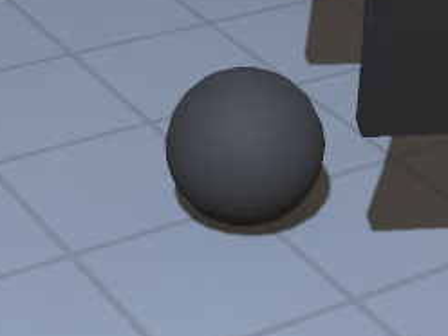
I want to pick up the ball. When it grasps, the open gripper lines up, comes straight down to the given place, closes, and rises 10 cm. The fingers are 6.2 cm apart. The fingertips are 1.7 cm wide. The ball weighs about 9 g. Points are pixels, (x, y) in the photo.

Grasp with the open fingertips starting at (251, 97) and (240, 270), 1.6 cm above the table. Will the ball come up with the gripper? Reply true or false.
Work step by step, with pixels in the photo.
Way in: clear.
The fingers overlap it by 1.5 cm from their tips.
Width at the pads: 2.9 cm
Once gripped, the pads press on it about 5° from head-on.
Weight: about 9 g
Center of mass: (245, 146), 0.1 cm horizontally from the middle of where it's gripped
The pads can hold that.
Answer: true
